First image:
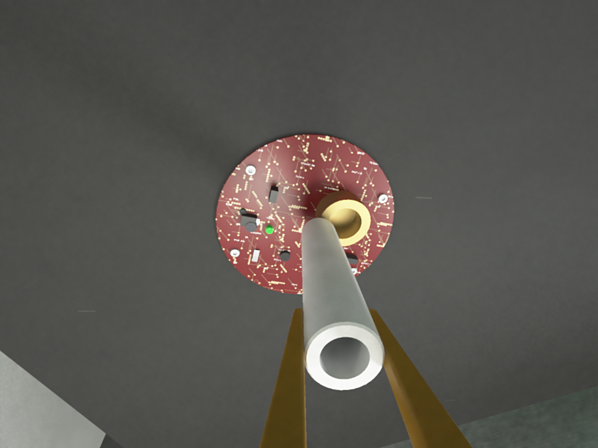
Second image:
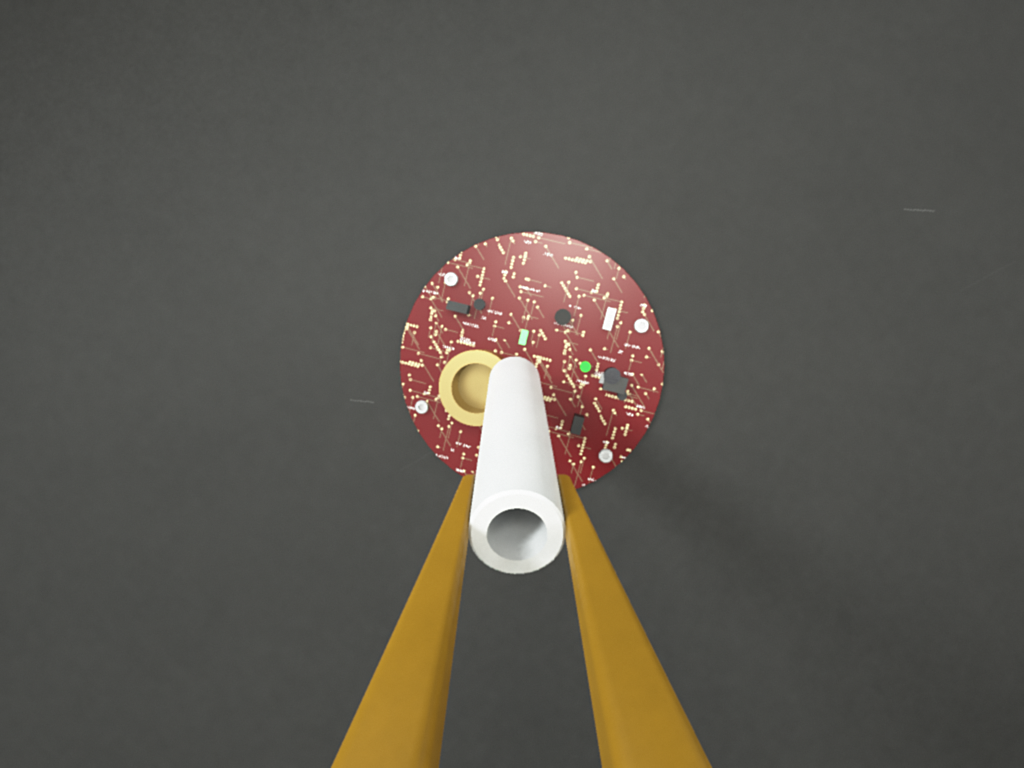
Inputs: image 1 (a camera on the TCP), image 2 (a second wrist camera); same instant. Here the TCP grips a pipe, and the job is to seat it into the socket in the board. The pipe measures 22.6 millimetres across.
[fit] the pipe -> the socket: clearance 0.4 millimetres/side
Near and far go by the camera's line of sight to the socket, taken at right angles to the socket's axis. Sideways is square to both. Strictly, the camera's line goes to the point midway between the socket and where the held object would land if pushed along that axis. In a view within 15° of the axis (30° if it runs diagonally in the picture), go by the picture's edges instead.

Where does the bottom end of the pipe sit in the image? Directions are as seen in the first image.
(318, 234)
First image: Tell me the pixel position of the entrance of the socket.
(344, 224)
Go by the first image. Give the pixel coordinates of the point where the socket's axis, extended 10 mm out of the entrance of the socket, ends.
(348, 231)
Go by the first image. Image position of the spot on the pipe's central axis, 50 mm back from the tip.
(324, 264)
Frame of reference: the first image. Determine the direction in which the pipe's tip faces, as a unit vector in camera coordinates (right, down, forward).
[0.00, -0.26, 0.96]
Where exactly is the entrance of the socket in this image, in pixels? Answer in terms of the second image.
(476, 388)
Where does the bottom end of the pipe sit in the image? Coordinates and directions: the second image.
(514, 381)
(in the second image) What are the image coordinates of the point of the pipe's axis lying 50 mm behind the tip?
(515, 424)
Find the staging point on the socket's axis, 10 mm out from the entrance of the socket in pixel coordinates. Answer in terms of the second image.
(472, 390)
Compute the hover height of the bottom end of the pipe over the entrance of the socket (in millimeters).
5.8 mm
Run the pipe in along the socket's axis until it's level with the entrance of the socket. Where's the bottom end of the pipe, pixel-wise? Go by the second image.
(515, 380)
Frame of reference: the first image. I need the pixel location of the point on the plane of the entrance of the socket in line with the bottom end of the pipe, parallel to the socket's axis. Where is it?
(317, 230)
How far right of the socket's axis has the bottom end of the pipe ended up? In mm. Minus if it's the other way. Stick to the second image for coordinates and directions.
+18.5
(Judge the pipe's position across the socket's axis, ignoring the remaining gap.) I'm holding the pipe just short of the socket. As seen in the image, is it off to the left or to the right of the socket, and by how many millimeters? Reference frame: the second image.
To the right, 18.5 mm
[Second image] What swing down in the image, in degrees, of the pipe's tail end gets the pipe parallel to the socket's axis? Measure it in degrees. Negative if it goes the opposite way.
-13
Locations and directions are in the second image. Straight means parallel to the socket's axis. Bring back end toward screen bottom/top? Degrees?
Toward screen top, 13°
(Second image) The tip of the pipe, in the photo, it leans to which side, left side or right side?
left
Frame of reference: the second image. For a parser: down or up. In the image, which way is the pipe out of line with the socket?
up
